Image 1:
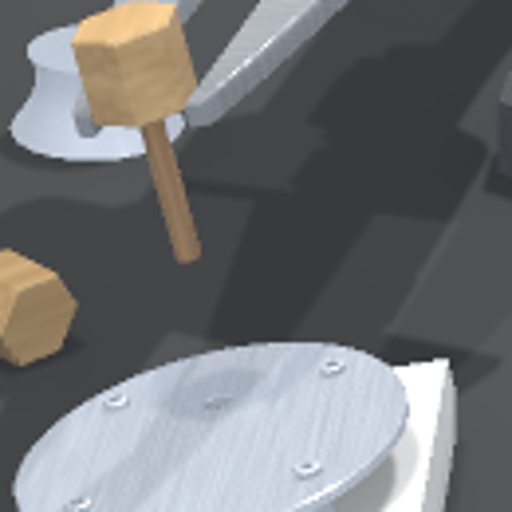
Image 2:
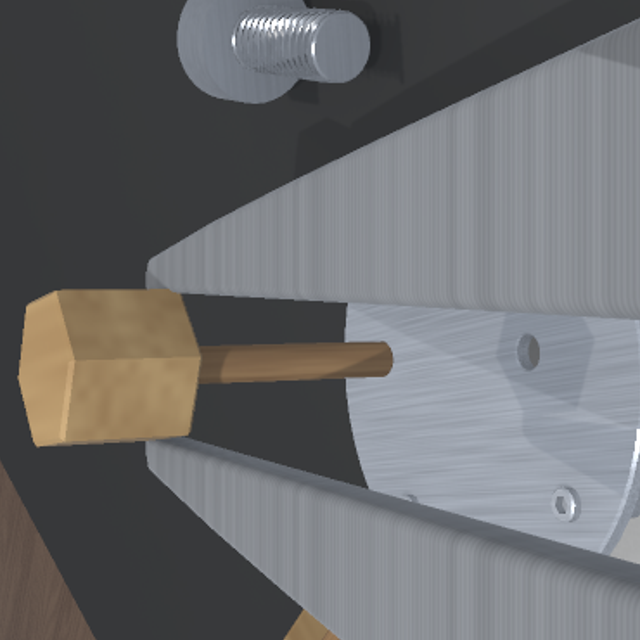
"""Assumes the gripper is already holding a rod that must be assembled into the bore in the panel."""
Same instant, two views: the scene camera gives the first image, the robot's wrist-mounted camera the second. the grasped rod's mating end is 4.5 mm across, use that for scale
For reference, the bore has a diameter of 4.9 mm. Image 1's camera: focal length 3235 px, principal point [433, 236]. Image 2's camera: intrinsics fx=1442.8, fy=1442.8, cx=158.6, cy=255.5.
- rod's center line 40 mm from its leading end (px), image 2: [88, 368]
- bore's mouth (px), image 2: [527, 352]
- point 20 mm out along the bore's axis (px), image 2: [404, 355]
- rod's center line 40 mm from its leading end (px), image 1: [131, 51]
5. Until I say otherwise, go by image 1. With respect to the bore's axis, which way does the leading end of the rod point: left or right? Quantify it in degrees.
0 degrees
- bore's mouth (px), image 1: [217, 402]
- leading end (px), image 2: [384, 358]
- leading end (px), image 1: [189, 257]
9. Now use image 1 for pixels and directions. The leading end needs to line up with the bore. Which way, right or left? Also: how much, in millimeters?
left, 2 mm
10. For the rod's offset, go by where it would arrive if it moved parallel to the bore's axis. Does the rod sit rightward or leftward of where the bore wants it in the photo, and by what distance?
Rightward, 2 mm
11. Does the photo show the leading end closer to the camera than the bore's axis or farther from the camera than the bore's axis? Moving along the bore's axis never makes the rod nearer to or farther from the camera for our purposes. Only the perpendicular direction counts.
farther
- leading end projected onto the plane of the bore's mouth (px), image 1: [226, 388]
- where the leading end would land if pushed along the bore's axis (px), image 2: [552, 353]
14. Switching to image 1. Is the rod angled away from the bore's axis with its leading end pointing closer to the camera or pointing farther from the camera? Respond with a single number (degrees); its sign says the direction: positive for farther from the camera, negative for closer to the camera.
1
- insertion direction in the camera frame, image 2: [0.91, 0.00, 0.41]
